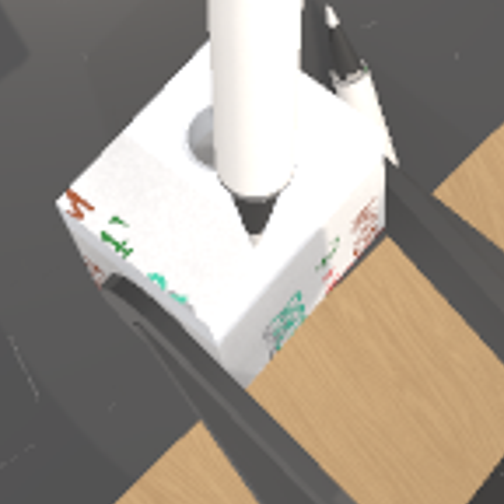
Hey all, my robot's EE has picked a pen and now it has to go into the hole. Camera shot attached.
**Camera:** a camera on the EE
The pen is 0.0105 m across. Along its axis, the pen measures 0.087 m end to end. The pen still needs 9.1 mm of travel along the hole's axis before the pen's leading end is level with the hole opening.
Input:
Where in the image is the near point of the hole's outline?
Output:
x=230, y=164
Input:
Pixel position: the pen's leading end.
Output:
x=255, y=243
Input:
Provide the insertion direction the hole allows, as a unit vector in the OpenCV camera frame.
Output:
[0.07, 0.47, 0.88]
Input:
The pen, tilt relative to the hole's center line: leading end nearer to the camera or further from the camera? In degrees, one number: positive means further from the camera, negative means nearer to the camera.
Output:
-4
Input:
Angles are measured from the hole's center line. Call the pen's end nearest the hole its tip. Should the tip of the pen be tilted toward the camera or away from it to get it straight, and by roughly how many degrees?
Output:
Away from the camera, 4°
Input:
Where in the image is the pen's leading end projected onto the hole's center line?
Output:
x=216, y=106
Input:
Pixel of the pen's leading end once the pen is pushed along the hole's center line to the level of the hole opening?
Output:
x=260, y=265
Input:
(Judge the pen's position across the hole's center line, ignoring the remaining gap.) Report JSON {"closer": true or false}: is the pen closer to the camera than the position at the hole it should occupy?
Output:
{"closer": true}
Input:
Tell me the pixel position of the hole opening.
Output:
x=222, y=131
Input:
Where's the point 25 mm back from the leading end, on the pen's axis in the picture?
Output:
x=255, y=158
